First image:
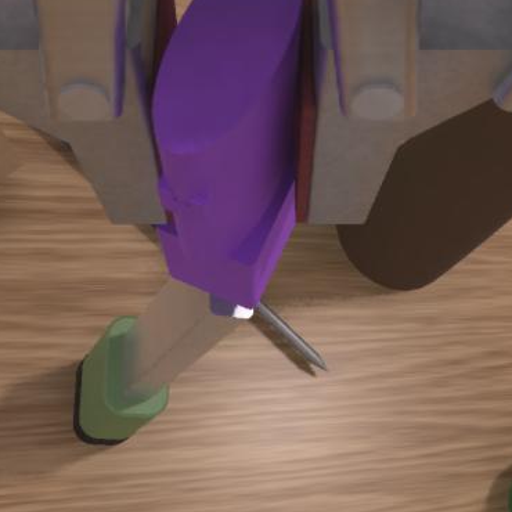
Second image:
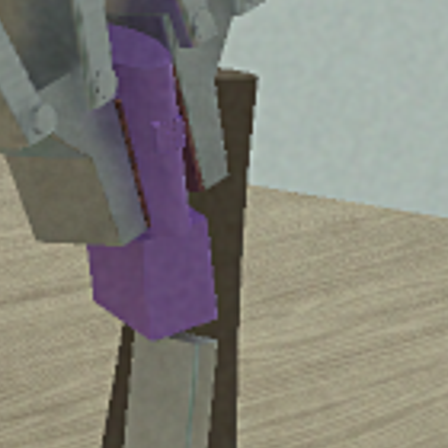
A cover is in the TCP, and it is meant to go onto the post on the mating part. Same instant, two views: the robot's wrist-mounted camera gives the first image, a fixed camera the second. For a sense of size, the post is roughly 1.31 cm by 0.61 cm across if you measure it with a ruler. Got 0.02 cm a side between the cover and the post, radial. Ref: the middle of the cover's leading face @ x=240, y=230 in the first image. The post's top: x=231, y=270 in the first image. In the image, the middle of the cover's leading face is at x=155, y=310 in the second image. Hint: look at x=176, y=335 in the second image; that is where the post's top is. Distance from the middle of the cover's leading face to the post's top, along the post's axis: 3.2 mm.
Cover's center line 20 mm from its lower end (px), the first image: x=237, y=166
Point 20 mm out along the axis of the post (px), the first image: x=284, y=217
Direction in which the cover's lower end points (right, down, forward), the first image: [0.00, 0.33, 0.94]
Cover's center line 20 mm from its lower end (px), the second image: x=141, y=197
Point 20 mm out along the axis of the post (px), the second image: x=187, y=212
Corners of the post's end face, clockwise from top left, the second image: x=132, y=329, x=154, y=325, x=220, y=340, x=198, y=344
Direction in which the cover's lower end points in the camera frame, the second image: [0.12, 0.89, 0.43]
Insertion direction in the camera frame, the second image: [-0.09, 0.98, 0.18]
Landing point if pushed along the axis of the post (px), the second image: x=153, y=329
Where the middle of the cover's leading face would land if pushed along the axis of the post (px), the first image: x=233, y=239
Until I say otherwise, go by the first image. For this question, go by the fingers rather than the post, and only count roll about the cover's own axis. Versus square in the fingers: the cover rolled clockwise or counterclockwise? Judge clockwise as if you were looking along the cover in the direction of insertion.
Clockwise
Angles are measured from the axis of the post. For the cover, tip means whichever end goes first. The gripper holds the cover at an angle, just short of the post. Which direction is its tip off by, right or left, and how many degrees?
Right, 20 degrees
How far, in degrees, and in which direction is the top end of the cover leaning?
20° to the left
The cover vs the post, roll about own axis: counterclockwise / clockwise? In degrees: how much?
24° clockwise
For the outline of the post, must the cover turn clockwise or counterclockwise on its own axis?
Counterclockwise
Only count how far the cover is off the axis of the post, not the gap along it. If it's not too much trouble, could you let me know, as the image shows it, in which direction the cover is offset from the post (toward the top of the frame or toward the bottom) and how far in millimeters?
Toward the top of the frame, 5 mm
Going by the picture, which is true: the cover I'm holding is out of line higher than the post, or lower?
higher
